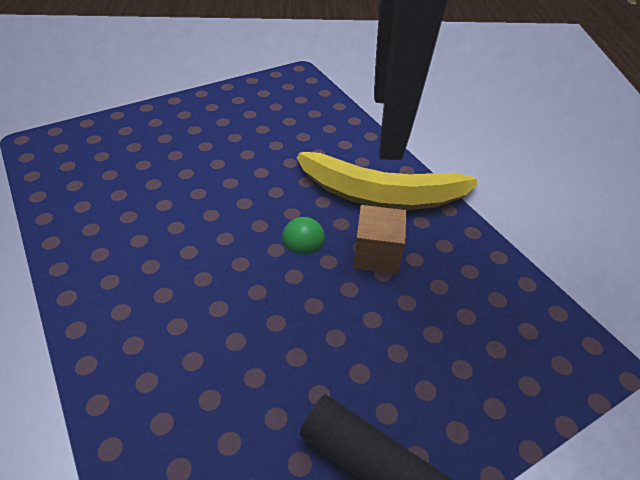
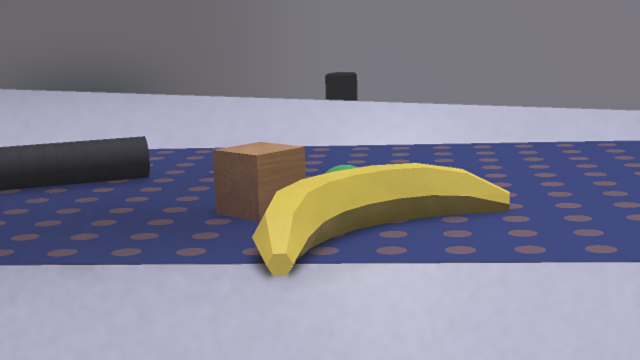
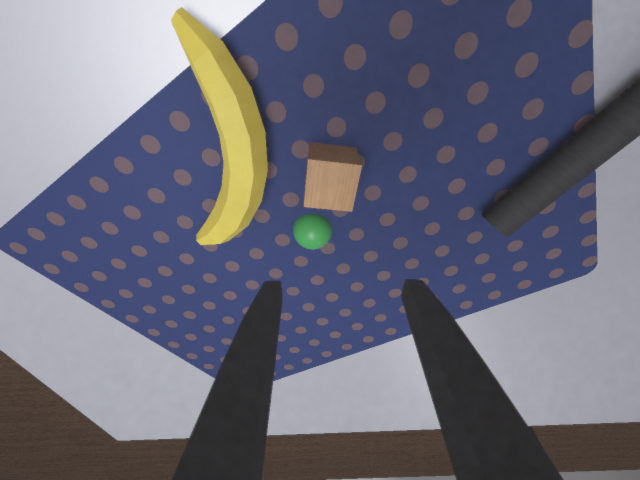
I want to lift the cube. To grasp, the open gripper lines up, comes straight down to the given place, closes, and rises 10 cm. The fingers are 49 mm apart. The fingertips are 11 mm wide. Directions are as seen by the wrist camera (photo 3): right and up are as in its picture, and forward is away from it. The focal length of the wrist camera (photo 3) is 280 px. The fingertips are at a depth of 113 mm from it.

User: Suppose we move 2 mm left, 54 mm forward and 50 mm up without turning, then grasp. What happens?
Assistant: The fingers miss it, and close on air.
